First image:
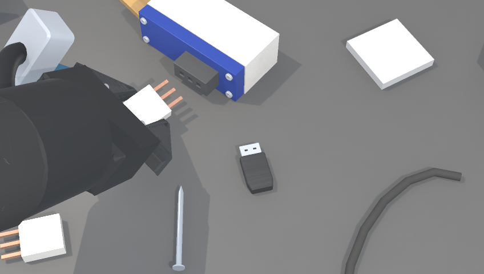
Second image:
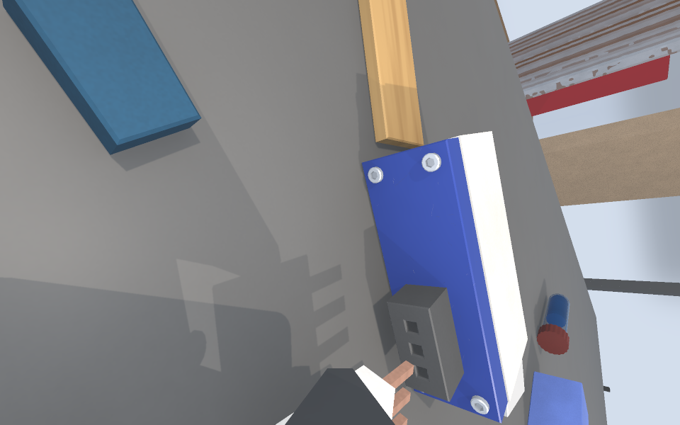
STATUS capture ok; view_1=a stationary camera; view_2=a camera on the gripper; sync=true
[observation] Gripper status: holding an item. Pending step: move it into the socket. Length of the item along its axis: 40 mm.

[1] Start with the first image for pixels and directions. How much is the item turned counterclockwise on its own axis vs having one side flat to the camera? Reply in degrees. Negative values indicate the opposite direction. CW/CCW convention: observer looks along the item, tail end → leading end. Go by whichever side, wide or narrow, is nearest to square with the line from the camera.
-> +17
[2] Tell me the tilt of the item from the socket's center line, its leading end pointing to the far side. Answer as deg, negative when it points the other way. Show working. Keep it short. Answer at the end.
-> Leading end at (174, 89)
30 mm back along its center line: (141, 113)
If it were straight, that would be at (145, 116)
The difference has a component of 2.3 px to the far side
At about 0.53 px/mm, that's 2.3 / 0.53 = 4.3 mm
Its tail end leans asin(4.3 / 30) = 8° that way, so its leading end points to the near side
Answer: -8
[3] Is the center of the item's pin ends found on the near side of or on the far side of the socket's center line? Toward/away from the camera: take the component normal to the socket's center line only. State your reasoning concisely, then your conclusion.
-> The first image: leading end at (174, 89), socket at (189, 79)
The second image: leading end at (406, 393), socket at (416, 350)
Let g be the gap along the axis, d the offset away from the first image's camera, and s the offset downward in the first image
s ≈ -2.1 mm
In the first image it looks 12.7 mm out along the axis: 0.9 g + 0.44 d = 12.7
In the second image it looks 4.2 mm across the axis (right is positive): -0.98 d + 0.18 s = 4.2
Solving: g = 16.4 mm, d = -4.7 mm
Answer: near side
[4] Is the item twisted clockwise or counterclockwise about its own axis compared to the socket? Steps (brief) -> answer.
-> Across its leading end, its midline runs from (166, 79) to (182, 99)
Matched to the socket, that would run from (166, 81) to (182, 97)
So it's rolled about 15° clockwise
Answer: clockwise
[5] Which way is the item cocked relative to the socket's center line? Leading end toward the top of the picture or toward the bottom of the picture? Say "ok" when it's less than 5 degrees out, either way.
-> down
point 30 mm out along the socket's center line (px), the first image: (161, 105)
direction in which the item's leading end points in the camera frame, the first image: [0.75, -0.58, 0.31]
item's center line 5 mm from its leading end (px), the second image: (395, 404)
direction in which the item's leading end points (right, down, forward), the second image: [0.72, -0.08, 0.68]
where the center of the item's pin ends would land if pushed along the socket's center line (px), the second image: (431, 355)
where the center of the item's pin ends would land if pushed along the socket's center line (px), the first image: (189, 75)
